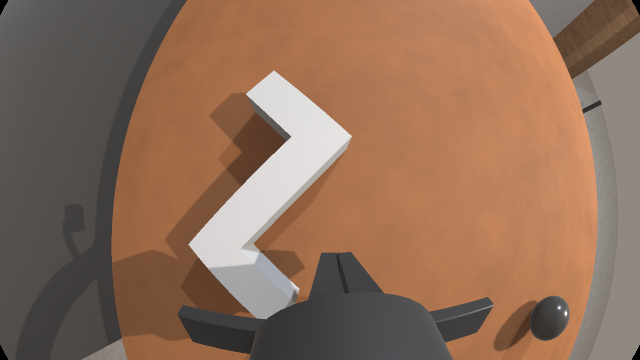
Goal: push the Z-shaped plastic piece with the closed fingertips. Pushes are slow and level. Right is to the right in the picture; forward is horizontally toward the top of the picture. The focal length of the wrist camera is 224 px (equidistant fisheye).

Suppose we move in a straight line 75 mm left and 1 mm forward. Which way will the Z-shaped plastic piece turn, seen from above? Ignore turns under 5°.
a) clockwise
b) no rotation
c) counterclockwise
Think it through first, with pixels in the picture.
The push goes from (335, 260) to (205, 252).
In the picture, it goes mostly left.
The center of mass is at (269, 194).
The push's line passes below the center of mass.
Pushing left, below the center of mass, turns it clockwise.
Answer: a

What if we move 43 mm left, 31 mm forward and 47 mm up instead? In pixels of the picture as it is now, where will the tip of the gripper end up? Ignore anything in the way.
(220, 194)

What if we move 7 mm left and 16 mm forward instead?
(322, 231)

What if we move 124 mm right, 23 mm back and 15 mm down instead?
(492, 269)
